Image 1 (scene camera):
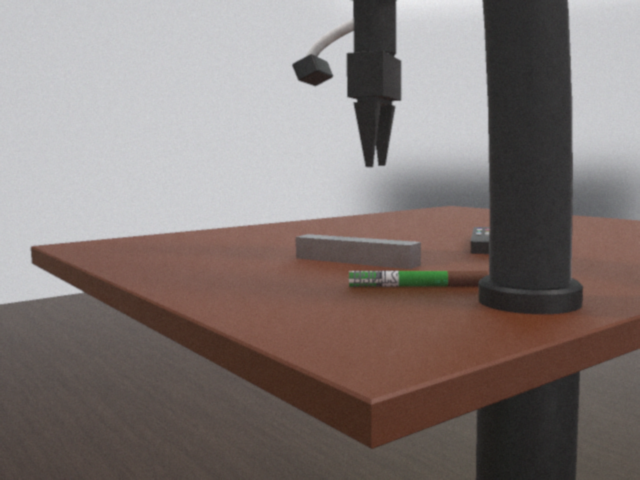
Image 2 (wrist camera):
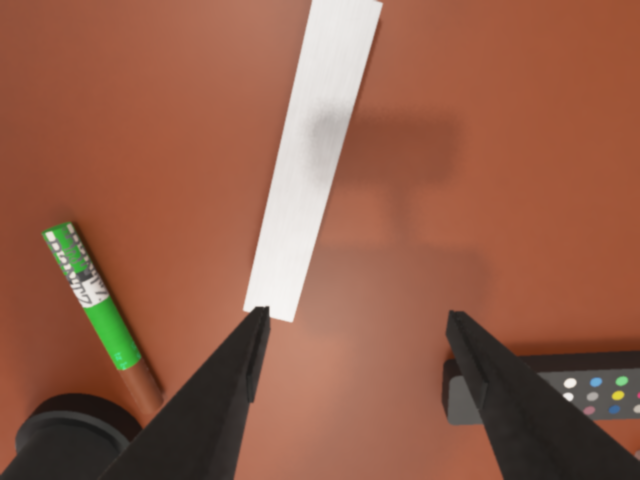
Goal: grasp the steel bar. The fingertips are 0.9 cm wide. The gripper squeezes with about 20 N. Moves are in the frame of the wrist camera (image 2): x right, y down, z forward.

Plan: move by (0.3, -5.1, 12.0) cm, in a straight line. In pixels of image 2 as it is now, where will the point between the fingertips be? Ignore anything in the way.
(345, 197)

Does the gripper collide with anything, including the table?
Yes
